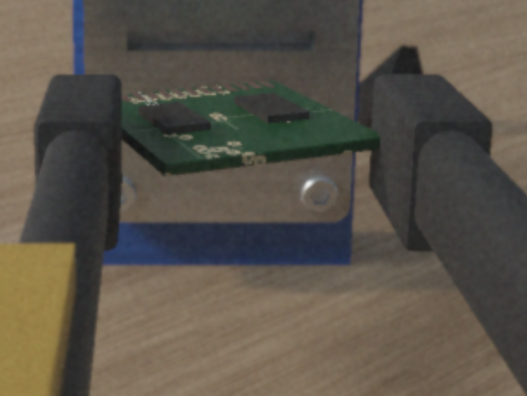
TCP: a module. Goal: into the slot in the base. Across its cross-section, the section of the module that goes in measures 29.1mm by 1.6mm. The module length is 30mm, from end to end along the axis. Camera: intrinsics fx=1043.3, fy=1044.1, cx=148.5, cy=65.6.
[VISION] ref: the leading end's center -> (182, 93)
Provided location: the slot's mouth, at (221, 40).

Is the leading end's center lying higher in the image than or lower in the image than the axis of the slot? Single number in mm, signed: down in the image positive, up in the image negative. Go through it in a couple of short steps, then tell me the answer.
Leading end at (182, 93), slot at (221, 40)
Gap along the axis ≈ 23.2 mm
Pushed straight in, it lands at (177, 57)
Its miss has a component of 17.3 px down in the image
Scale that way ≈ 5.89 px/mm
Offset = 17.3 / 5.89 = 2.9 mm
So: 2.9

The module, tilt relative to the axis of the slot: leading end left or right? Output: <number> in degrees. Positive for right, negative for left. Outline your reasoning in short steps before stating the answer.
Leading end at (182, 93)
30 mm back along its center line: (278, 155)
If it were straight, that would be at (189, 159)
The difference has a component of 90.0 px right
At about 8.51 px/mm, that's 90.0 / 8.51 = 10.6 mm
Its tail end leans asin(10.6 / 30) = 21° that way, so its leading end points left
So: -21

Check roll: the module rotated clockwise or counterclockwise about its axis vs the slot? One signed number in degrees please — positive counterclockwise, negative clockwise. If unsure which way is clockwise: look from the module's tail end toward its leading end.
0
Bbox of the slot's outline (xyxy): [127, 29, 315, 51]
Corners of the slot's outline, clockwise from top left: (127, 29), (315, 29), (314, 51), (127, 51)
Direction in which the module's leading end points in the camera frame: [-0.35, -0.22, 0.91]
